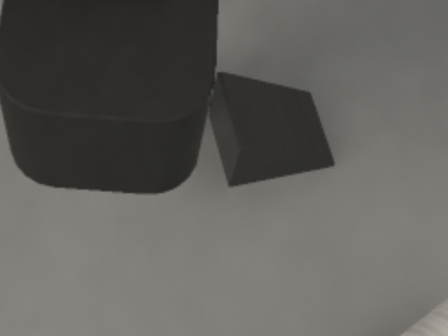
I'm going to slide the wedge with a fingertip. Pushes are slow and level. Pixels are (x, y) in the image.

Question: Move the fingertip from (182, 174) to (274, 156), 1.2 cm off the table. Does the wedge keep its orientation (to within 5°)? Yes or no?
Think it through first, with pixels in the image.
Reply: In the image, it goes mostly right.
The center of mass is at (259, 129).
The push's line passes below the center of mass.
Pushing right, below the center of mass, turns it counterclockwise.
Answer: No
